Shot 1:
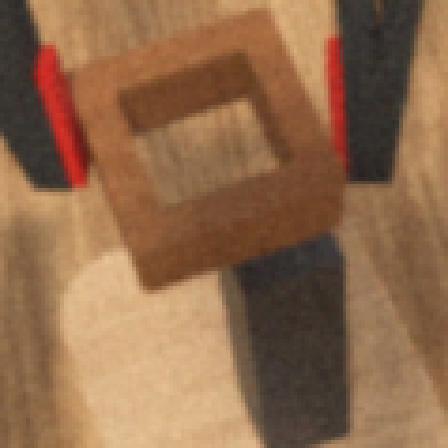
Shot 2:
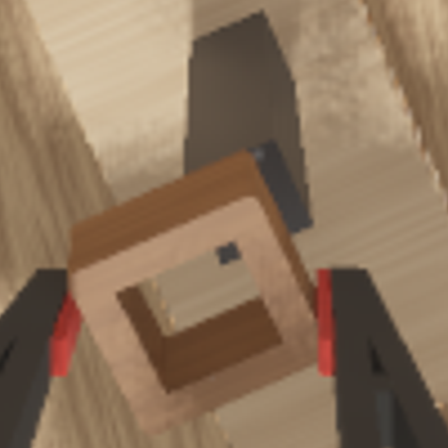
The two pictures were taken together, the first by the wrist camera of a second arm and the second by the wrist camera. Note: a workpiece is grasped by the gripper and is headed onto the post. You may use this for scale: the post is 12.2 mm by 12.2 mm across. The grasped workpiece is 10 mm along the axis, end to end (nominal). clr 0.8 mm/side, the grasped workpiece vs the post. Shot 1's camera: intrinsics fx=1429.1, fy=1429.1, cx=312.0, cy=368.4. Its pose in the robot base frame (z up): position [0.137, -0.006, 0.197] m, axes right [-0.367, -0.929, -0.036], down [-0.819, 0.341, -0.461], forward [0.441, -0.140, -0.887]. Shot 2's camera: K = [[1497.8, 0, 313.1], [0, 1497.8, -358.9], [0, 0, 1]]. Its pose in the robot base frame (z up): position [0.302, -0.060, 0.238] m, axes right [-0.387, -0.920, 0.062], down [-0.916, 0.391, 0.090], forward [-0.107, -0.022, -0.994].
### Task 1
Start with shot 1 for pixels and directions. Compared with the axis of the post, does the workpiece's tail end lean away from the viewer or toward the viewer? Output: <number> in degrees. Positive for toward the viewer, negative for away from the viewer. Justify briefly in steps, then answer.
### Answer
If it were straight, the workpiece would be seen about 36° from end-on
It's seen about 29° from end-on
Its tail end leans 36 - 29 = 7° toward the viewer, so its leading end points away from the viewer
Answer: 7

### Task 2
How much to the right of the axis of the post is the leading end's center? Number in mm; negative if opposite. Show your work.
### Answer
Leading end at (209, 172), post at (274, 233)
Gap along the axis ≈ 13.0 mm
Pushed straight on, it lands at (220, 239)
Its miss has a component of 54.7 px to the left
Scale that way ≈ 8.87 px/mm
Offset = 54.7 / 8.87 = 6.2 mm
Answer: -6.2

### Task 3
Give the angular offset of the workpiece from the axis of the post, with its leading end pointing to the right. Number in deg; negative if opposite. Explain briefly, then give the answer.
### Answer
Leading end at (209, 172)
10 mm back along its center line: (203, 123)
If it were straight, that would be at (198, 113)
The difference has a component of 3.5 px to the right
At about 10.18 px/mm, that's 3.5 / 10.18 = 0.3 mm
Its tail end leans asin(0.3 / 10) = 2° that way, so its leading end points to the left
Answer: -2

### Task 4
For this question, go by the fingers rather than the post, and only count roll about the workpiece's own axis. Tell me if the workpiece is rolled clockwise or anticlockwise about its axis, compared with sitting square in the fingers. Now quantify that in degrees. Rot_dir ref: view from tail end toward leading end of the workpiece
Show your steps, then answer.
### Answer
Across its leading end, its midline runs from (109, 207) to (306, 139)
Square in the fingers, that would run from (103, 170) to (314, 175)
So it's rolled about 23° anticlockwise
Answer: anticlockwise, 23°

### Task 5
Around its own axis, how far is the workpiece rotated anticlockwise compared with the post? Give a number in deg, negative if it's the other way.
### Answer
0
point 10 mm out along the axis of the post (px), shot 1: (269, 182)
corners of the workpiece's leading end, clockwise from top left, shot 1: (75, 120), (269, 56), (346, 226), (144, 297)
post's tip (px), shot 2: (248, 202)
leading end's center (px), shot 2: (196, 264)
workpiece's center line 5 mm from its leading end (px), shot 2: (198, 292)
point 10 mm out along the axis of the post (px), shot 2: (250, 242)
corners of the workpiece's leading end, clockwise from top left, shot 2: (67, 225), (248, 146), (322, 302), (146, 380)
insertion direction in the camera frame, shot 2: [-0.06, -0.09, 0.99]
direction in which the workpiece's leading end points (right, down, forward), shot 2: [-0.11, -0.20, 0.97]
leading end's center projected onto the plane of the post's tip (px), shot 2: (198, 211)

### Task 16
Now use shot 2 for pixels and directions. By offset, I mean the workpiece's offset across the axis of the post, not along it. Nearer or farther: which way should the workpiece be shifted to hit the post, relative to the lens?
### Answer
Nearer

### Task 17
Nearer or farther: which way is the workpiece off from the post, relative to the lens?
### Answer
Farther
